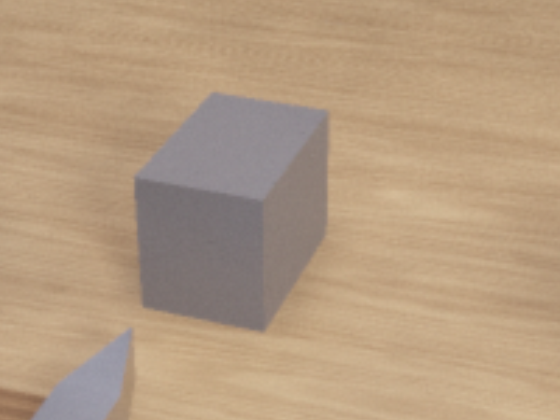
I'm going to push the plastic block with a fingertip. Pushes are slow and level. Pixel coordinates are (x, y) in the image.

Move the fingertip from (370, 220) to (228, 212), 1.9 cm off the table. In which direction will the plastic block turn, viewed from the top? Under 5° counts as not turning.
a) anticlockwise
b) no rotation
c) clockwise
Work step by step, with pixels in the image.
In the image, it goes mostly left.
The center of mass is at (237, 207). Projected to the push's height, it's at (237, 227).
The push's line passes above the center of mass.
Pushing left, above the center of mass, turns it counterclockwise.
Answer: a
